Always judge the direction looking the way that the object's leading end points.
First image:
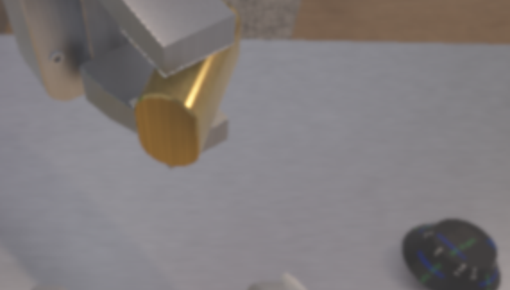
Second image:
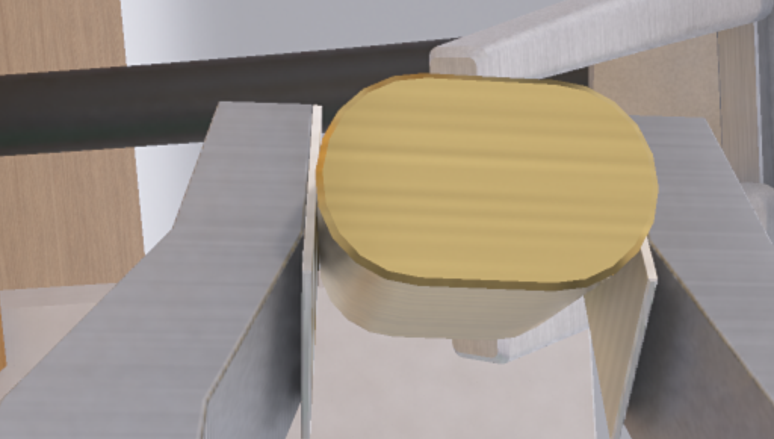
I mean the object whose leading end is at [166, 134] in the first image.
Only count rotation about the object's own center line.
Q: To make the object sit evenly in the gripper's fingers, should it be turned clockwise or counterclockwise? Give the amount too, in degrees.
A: Counterclockwise, 1 degree
